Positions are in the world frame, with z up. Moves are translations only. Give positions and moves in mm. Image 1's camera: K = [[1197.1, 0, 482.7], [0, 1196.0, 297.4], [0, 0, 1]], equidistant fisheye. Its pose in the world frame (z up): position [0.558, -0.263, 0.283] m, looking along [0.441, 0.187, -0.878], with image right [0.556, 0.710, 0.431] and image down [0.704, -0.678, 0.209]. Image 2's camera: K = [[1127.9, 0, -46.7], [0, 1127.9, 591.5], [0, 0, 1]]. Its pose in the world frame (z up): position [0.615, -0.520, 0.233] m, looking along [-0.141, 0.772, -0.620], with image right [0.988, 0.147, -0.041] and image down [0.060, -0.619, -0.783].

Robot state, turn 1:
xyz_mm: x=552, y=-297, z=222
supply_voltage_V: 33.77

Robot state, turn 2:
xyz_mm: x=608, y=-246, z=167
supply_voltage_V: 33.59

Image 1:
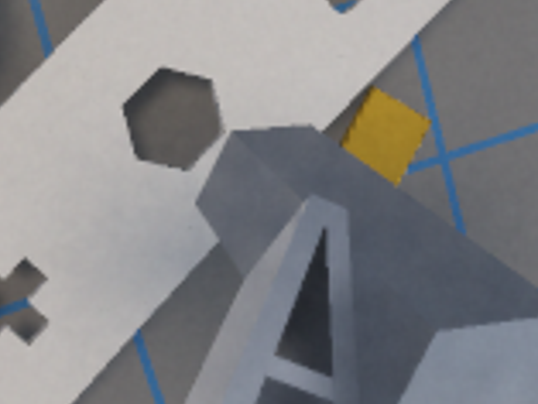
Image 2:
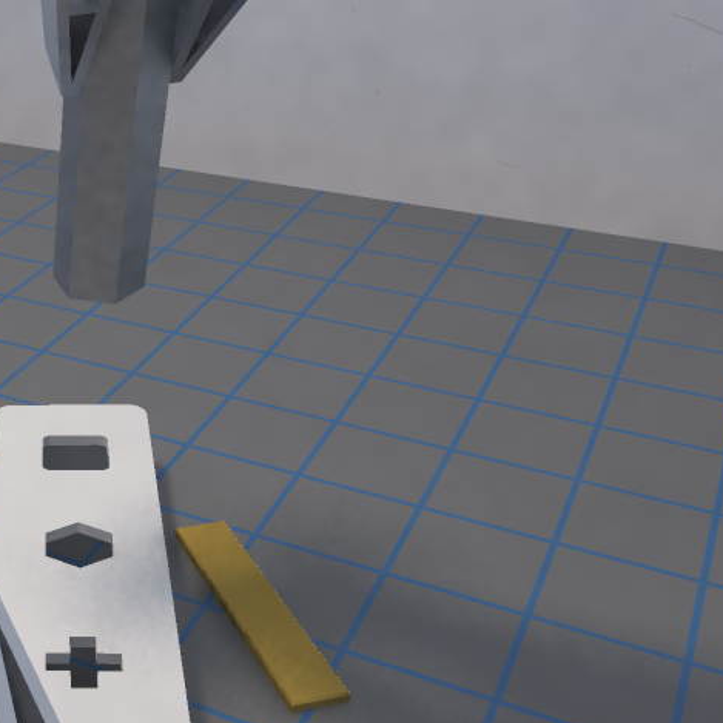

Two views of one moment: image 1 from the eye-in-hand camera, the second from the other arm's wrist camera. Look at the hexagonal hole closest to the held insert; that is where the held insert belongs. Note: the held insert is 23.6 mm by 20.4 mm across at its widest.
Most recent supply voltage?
33.59 V
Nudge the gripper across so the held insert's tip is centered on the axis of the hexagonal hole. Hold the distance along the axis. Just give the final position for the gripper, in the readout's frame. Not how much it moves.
x=605, y=-241, z=167
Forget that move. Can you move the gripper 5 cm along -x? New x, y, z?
x=558, y=-246, z=167
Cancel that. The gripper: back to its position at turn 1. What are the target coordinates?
x=552, y=-297, z=222
